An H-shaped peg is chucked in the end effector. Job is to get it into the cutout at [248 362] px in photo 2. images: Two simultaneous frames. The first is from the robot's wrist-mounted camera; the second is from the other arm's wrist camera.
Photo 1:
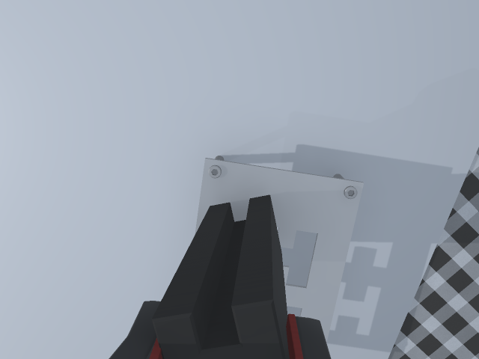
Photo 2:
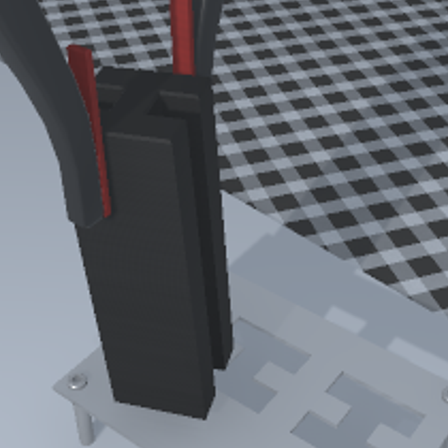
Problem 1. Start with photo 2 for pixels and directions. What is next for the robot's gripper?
Tilt the H-shaped peg's tail end 3° right, pivoting on its tip. Roll it 21° clockwise, as seen from its tail end. Move the H-shaped peg 23 mm right and 7 mm to the far side. Then push it straight in.

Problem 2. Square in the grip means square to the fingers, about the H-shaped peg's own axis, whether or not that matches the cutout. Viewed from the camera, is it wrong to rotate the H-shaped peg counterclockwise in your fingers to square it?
Yes

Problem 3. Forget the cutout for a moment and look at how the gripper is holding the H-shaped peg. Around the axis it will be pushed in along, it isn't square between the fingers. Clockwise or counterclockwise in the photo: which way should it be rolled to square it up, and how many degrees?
clockwise, 18 degrees

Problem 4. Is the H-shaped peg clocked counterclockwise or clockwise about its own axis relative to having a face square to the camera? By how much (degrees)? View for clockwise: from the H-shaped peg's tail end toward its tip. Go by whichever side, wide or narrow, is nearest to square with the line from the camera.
clockwise, 26°

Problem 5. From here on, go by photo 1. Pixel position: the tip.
(246, 228)

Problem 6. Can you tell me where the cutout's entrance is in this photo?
(282, 256)

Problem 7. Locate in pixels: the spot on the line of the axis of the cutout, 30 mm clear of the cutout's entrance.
(288, 286)

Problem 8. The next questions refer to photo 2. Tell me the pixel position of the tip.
(176, 375)

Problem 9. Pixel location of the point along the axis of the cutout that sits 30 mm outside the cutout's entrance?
(248, 294)

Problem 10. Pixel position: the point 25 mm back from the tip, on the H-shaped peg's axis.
(167, 319)

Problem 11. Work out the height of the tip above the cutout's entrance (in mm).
3 mm

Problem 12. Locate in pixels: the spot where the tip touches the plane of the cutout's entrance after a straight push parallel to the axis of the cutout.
(176, 382)

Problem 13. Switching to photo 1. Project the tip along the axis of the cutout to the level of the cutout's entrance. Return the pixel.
(246, 226)

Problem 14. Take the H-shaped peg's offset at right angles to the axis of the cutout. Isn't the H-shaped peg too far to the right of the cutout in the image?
No

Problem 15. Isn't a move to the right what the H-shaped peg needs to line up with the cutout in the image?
Yes

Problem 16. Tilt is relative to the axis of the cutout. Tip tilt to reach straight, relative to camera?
2° toward the camera.

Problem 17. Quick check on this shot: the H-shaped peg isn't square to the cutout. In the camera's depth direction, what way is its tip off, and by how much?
Away from the camera, 2°
